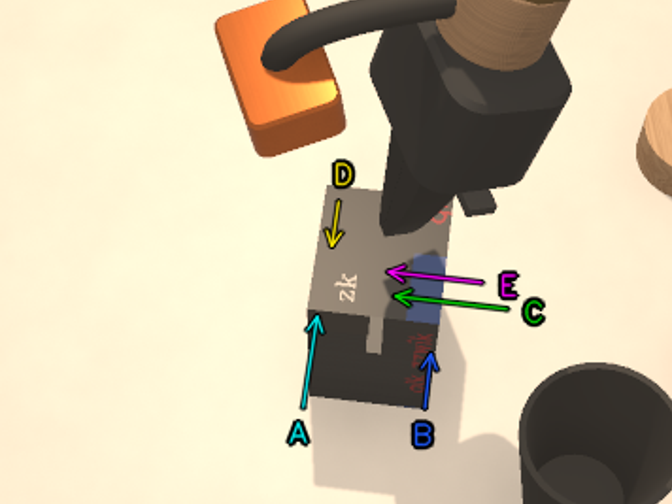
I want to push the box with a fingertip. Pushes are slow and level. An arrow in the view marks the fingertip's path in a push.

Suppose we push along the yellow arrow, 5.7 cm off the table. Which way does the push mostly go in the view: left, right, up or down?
down

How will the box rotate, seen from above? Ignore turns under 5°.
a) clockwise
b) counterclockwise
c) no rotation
b
